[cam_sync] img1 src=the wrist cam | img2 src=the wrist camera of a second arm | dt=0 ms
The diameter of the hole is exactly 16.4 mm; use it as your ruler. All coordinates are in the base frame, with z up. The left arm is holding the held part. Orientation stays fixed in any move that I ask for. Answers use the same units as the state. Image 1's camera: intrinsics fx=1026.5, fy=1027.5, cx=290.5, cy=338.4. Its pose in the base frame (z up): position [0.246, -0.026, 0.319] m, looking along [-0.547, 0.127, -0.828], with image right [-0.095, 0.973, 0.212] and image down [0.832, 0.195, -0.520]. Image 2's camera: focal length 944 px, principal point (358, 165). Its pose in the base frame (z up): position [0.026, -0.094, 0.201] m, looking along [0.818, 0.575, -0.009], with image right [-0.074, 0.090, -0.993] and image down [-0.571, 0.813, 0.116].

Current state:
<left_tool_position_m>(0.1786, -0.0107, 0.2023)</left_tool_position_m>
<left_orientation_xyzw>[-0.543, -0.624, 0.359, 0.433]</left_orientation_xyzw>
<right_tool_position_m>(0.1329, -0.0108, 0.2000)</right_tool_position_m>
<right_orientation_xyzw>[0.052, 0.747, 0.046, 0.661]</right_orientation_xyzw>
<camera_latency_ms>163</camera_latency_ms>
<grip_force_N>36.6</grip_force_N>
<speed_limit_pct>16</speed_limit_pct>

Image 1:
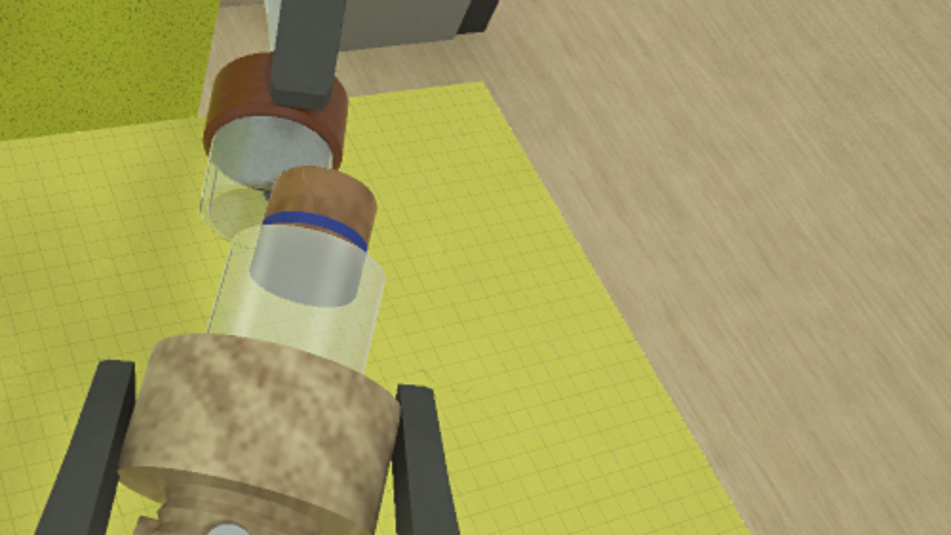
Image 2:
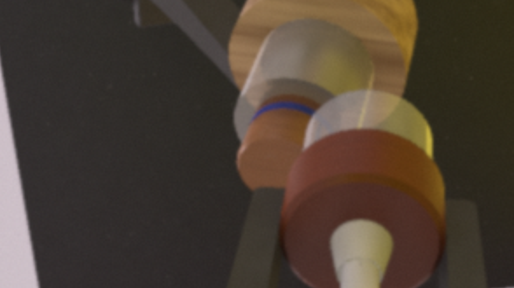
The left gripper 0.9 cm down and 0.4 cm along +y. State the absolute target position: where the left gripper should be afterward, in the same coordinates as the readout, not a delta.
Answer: (0.1786, -0.0067, 0.1933)
